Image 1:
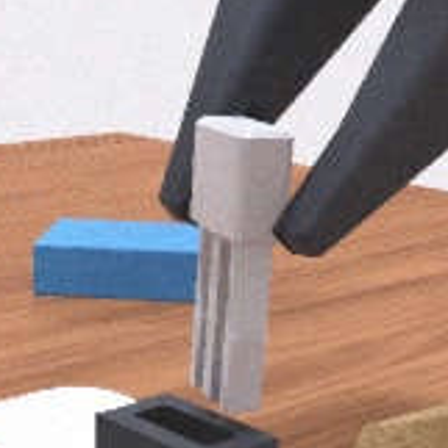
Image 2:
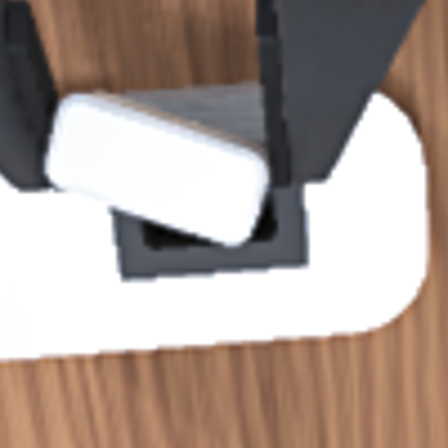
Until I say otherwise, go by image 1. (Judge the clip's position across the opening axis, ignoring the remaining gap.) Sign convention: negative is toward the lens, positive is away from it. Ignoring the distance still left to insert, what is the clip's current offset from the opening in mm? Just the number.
7

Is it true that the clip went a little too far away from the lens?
Yes

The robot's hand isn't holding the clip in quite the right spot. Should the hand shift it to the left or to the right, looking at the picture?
It should shift it to the left.

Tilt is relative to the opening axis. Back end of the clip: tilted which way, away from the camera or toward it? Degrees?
Away from the camera, 2°

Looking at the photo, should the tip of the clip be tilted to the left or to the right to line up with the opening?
To the right.

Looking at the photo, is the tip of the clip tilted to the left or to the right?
To the left.

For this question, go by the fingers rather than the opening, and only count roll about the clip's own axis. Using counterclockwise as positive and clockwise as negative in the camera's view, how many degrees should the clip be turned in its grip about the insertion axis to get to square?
+20°

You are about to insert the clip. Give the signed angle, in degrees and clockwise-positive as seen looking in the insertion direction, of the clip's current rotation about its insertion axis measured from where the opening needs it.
+22°
